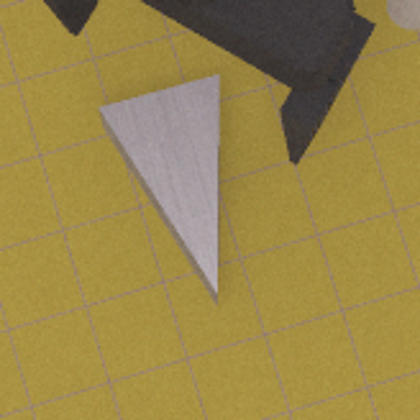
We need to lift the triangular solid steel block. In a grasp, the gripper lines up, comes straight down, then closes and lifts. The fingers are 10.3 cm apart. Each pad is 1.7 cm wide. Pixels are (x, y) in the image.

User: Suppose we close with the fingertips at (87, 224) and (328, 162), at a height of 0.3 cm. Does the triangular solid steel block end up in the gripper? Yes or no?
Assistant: Yes
